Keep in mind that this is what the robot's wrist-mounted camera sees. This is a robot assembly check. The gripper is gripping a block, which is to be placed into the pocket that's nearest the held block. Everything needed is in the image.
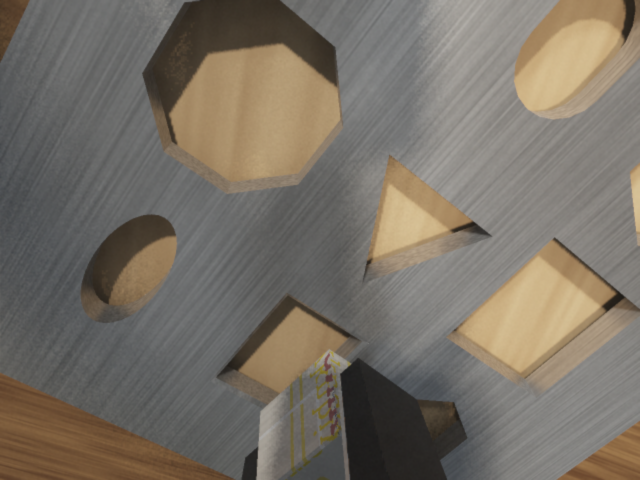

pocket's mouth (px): [287, 362]
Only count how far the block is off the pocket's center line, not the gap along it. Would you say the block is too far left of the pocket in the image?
No
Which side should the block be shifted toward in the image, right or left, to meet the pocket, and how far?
Left, 7.4 mm
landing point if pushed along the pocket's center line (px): [319, 384]
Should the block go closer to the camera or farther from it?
Closer
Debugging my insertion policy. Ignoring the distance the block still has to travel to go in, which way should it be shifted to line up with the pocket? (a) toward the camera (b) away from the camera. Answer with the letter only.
a
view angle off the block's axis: 46.1°
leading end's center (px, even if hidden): [320, 395]
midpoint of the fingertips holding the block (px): [328, 429]
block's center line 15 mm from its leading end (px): [325, 450]
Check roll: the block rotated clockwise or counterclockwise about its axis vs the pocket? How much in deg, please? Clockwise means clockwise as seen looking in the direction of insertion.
clockwise, 3.5°
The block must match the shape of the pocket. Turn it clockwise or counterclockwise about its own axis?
counterclockwise
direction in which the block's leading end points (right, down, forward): [-0.06, -0.47, 0.88]
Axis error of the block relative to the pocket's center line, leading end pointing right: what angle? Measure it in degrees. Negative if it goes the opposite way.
-1.1
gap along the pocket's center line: 3.8 mm
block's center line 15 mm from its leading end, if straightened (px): [324, 449]
